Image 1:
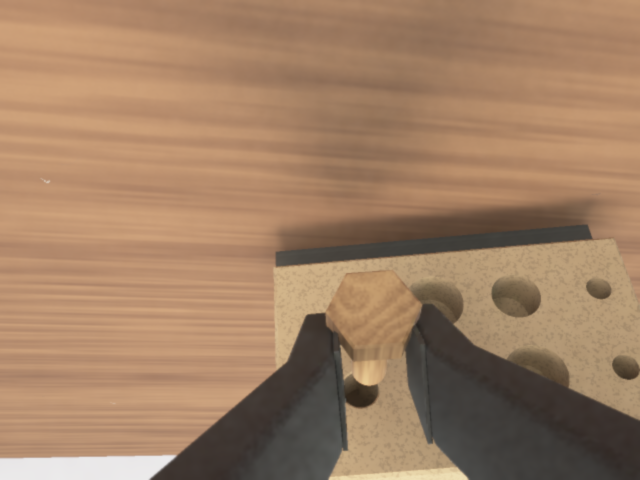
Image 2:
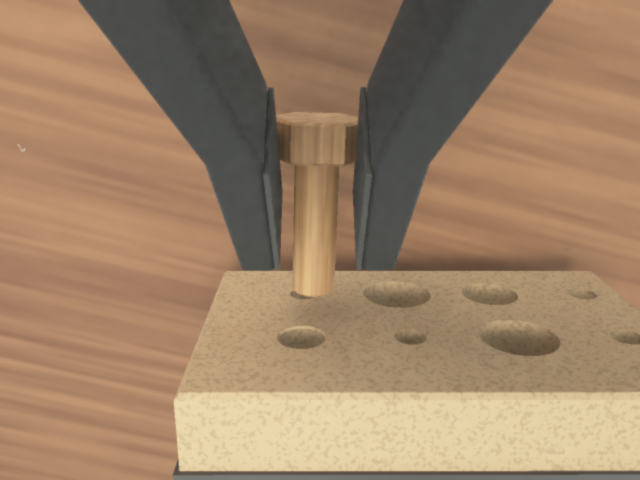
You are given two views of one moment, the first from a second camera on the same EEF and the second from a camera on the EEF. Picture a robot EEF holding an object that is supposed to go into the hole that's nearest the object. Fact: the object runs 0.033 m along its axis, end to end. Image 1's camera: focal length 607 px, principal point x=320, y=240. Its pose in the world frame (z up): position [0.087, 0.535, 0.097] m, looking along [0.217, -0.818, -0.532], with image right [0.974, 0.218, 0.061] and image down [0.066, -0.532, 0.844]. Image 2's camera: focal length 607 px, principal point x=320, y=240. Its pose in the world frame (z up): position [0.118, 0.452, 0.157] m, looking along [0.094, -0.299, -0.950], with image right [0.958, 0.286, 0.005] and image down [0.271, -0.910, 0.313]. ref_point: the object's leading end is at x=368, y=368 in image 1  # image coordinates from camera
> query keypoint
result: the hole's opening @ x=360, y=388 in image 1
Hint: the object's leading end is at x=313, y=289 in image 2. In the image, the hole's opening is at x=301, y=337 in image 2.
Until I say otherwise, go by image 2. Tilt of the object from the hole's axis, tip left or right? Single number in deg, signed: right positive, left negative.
-2
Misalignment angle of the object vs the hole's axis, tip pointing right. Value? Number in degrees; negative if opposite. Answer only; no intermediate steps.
-2
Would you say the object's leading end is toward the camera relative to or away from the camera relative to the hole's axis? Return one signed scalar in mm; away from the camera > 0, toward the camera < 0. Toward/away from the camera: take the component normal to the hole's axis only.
1.4
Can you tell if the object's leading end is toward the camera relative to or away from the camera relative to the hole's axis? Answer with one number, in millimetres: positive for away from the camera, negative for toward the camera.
1.4
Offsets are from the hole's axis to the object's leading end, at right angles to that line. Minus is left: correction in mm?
-2.3 mm
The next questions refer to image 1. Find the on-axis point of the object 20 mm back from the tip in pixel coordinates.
x=371, y=334
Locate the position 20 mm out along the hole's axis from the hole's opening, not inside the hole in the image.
x=359, y=358
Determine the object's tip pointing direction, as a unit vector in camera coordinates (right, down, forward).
[0.04, 0.53, 0.85]
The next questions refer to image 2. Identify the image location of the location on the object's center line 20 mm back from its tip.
x=316, y=188
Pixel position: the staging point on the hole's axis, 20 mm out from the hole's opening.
x=300, y=240
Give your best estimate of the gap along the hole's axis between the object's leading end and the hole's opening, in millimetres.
9.5 mm
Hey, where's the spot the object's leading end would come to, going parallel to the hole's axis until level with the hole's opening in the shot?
x=313, y=333
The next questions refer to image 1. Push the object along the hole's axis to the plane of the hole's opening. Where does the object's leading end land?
x=368, y=382
